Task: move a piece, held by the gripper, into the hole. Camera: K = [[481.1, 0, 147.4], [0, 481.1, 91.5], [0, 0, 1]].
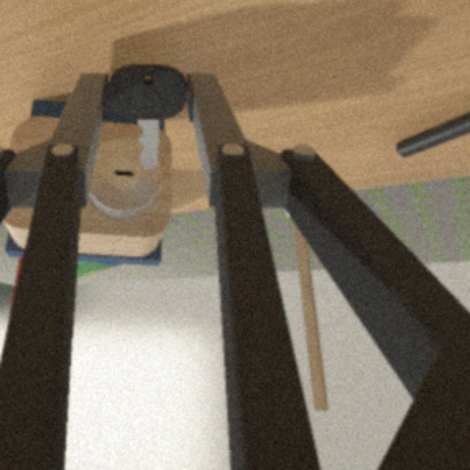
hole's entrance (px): (123, 173)
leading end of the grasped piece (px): (147, 167)
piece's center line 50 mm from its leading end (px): (147, 84)
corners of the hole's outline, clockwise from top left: (114, 170), (133, 171), (133, 176), (113, 175)
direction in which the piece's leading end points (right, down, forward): [0.00, 0.64, 0.77]
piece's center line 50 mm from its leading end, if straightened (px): (164, 106)
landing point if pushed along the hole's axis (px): (145, 175)
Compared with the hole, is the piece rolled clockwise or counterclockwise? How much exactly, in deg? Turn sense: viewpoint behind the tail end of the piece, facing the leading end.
counterclockwise, 1°
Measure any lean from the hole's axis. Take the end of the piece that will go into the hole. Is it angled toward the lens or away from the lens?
Toward the lens
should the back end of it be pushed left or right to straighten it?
right
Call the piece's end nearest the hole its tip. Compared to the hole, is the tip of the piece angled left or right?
Right.
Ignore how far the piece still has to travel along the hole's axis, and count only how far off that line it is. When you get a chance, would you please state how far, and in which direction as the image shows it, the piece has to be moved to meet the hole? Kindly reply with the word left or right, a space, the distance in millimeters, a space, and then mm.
left 8.8 mm
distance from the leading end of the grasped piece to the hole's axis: 8.9 mm
